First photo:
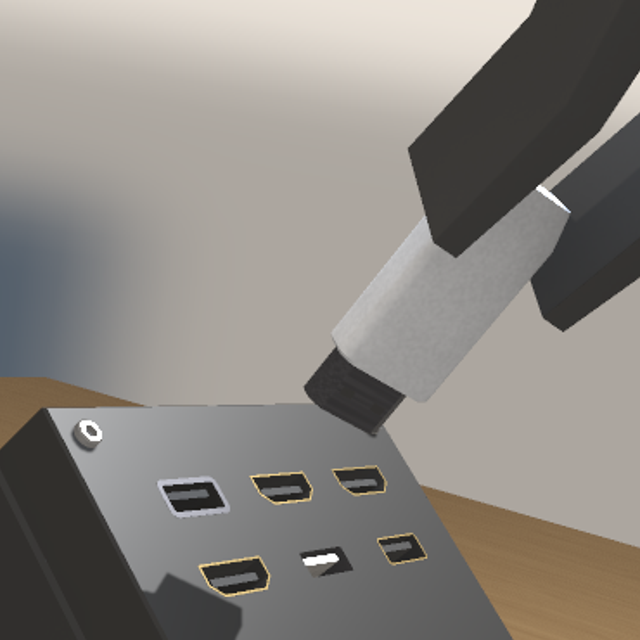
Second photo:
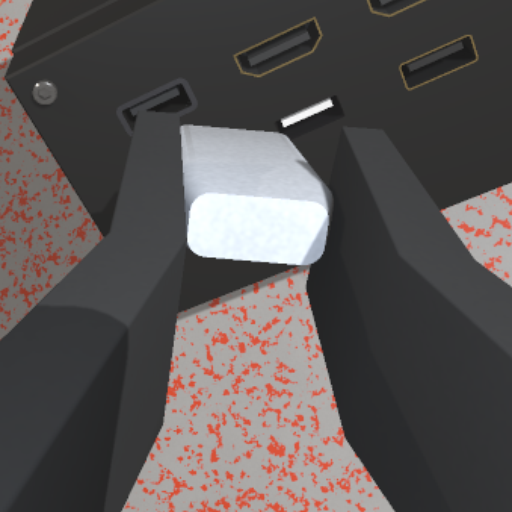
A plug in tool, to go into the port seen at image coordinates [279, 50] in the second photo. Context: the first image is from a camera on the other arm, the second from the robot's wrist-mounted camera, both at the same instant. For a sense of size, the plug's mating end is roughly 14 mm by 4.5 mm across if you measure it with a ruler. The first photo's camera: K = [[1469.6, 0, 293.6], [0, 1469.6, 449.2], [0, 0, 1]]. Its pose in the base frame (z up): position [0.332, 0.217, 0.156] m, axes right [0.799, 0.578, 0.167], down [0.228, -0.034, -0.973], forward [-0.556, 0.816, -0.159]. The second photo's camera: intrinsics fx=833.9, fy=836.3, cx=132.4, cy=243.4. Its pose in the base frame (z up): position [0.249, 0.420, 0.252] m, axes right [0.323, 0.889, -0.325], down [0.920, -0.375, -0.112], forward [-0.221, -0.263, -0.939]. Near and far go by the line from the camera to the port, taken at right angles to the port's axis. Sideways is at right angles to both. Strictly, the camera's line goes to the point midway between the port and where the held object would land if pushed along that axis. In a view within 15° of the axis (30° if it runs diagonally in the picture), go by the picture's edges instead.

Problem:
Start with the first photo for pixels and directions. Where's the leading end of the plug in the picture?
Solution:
[340, 414]
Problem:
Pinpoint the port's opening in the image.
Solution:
[284, 488]
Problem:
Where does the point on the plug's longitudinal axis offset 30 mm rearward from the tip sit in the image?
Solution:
[465, 262]
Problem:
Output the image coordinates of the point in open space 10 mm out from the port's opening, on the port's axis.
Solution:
[324, 454]
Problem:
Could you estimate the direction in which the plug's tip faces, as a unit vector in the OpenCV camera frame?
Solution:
[-0.60, 0.73, 0.32]
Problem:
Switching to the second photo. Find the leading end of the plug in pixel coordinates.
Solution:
[224, 145]
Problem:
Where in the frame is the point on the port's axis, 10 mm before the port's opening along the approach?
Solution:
[287, 71]
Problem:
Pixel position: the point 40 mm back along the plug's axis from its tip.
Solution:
[252, 216]
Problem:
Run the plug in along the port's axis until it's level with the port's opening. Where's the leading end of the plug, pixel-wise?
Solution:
[215, 87]
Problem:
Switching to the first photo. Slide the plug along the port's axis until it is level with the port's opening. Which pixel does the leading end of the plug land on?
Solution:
[241, 498]
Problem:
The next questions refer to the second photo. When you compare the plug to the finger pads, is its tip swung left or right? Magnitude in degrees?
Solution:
right, 1°
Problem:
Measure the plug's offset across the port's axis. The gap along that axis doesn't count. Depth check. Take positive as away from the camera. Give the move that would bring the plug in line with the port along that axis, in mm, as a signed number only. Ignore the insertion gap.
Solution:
-3.4
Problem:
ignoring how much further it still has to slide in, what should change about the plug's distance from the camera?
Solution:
make it closer
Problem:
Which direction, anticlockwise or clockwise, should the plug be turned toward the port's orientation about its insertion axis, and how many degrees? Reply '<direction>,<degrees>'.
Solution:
anticlockwise,31
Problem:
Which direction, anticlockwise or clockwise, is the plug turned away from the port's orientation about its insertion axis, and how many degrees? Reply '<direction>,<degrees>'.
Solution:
clockwise,31
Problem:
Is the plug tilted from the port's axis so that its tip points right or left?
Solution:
left
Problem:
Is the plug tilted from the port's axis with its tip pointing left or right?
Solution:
left
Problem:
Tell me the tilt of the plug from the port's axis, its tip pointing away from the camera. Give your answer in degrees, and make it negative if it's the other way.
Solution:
14
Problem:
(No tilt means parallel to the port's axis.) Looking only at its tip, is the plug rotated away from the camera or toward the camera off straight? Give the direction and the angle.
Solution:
Away from the camera, 14°
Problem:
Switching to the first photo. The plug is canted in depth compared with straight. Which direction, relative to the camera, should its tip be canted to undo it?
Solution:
Away from the camera
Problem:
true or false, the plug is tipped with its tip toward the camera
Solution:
true
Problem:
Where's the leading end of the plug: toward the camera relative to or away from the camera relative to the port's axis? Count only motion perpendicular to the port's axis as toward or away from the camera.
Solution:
toward
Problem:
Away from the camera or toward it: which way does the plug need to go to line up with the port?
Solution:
away
